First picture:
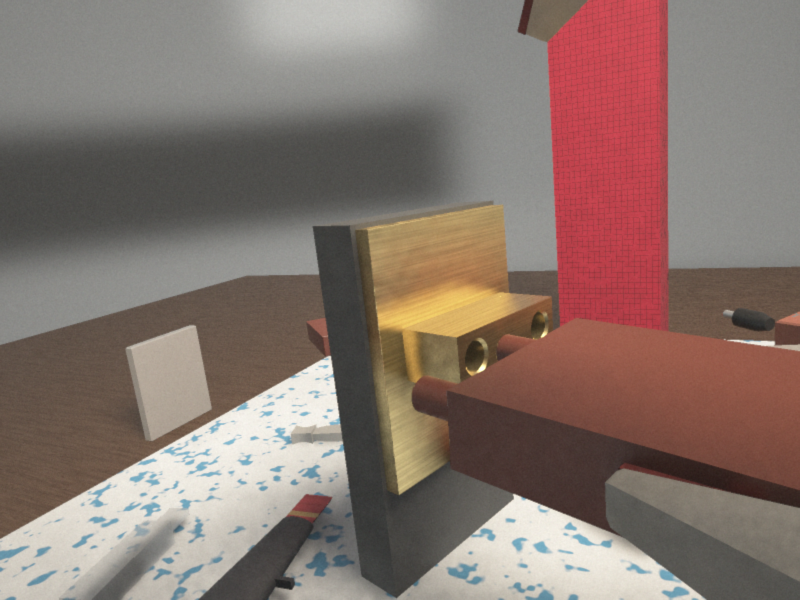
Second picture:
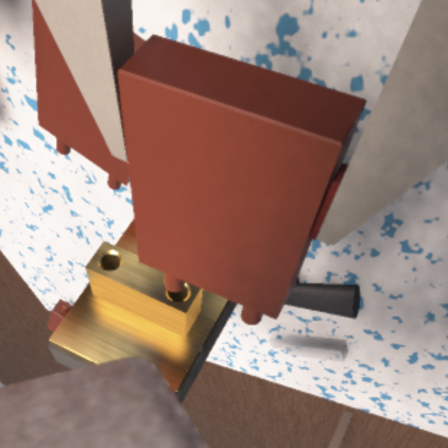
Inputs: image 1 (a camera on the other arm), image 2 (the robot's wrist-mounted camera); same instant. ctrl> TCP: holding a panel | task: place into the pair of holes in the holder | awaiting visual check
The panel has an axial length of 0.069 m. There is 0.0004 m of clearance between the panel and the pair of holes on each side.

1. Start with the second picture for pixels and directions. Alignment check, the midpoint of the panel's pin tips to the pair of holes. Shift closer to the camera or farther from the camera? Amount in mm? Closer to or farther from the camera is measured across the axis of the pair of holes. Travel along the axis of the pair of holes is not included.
farther, 16.7 mm
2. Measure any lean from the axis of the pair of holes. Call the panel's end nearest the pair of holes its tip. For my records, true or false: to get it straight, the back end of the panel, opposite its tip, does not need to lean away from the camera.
True
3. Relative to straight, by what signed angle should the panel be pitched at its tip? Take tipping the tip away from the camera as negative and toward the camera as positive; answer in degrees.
-4°
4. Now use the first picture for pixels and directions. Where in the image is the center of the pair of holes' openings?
(510, 340)
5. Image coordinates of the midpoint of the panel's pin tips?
(465, 369)
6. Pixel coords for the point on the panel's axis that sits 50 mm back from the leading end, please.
(720, 431)
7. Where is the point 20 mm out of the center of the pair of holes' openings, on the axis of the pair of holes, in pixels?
(580, 350)
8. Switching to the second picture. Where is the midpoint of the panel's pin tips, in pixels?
(212, 301)
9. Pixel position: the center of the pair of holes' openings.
(143, 275)
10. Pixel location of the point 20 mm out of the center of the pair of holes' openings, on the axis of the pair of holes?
(139, 238)
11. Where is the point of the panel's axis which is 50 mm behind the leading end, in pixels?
(228, 170)
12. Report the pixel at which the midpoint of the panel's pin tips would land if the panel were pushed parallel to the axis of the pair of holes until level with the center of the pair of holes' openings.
(210, 314)
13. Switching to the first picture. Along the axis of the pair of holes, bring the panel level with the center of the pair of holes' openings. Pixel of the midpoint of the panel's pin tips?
(435, 363)
